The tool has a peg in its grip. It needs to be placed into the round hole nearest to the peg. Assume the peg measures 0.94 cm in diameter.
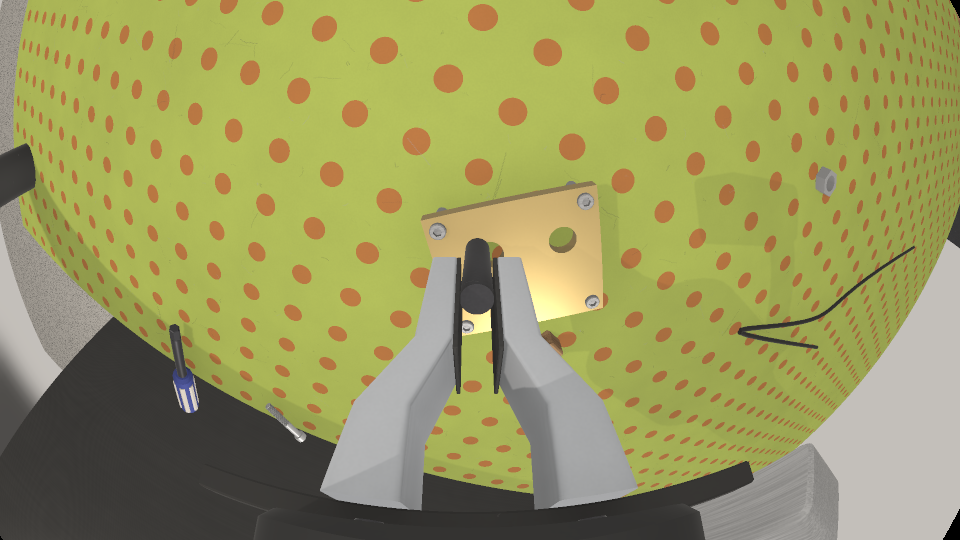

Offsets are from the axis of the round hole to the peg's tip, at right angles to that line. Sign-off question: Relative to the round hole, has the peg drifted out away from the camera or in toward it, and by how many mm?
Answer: In toward the camera, 3.2 mm
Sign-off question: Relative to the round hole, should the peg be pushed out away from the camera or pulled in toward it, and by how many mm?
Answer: Out away from the camera, 3.2 mm
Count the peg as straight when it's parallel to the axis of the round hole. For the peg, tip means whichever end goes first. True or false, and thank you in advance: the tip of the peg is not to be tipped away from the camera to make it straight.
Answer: True
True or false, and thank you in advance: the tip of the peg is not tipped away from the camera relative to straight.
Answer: False
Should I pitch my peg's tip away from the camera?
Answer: No.
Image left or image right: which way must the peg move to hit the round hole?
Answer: Image right
